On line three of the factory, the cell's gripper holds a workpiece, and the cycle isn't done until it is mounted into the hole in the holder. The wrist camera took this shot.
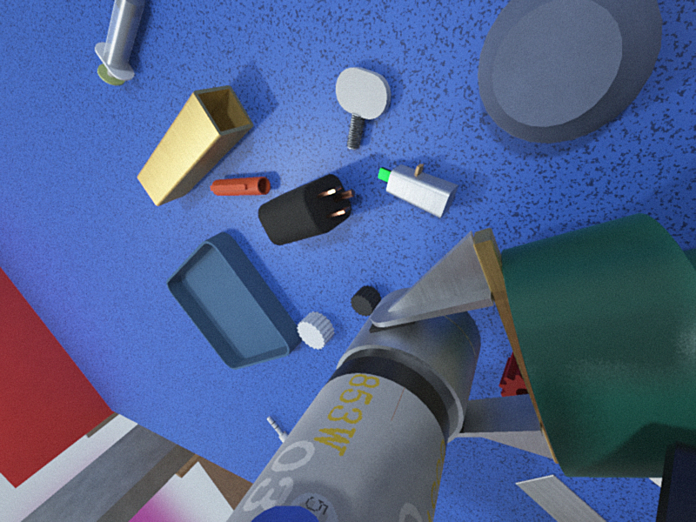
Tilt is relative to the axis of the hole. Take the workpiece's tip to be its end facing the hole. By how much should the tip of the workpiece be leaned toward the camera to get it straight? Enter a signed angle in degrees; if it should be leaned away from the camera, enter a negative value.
10°

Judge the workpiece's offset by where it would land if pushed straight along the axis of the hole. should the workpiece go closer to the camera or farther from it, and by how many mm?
farther from the camera, 6.6 mm
